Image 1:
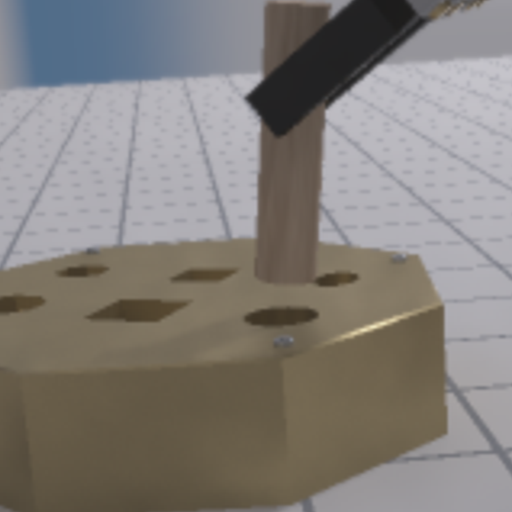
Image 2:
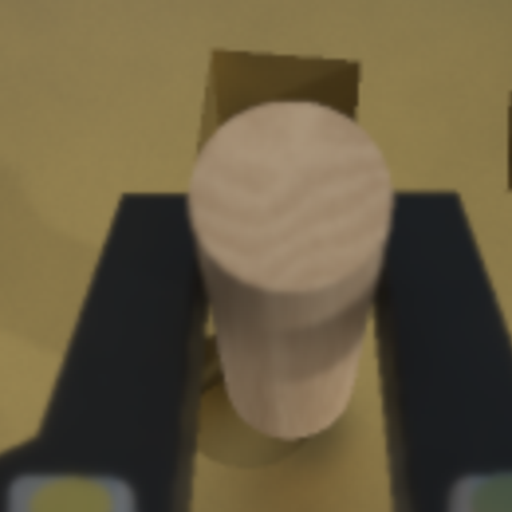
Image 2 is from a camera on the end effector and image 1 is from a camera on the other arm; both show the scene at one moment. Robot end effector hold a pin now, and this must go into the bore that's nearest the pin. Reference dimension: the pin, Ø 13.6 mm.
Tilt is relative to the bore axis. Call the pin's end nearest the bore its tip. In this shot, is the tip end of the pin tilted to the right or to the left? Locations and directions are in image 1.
It's tilted to the left.
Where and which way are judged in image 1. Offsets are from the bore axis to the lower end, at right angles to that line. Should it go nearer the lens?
Yes
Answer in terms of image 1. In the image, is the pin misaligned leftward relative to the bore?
No
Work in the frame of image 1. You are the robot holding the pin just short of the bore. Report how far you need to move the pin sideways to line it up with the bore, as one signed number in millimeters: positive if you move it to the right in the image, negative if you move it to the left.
-1 mm
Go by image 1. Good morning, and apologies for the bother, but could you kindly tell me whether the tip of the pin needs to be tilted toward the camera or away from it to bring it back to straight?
Toward
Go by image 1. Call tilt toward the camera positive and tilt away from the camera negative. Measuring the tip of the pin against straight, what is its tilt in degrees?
-2°
